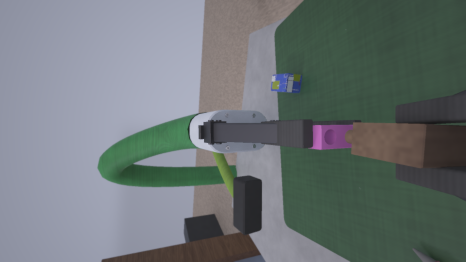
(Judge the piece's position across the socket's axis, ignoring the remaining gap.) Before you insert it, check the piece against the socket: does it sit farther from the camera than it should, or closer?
Farther

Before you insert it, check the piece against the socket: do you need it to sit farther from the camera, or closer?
Closer

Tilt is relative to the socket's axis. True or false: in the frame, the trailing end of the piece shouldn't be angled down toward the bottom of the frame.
True

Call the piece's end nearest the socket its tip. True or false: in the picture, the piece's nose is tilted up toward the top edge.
True

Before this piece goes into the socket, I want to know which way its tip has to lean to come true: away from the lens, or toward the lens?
Toward the lens
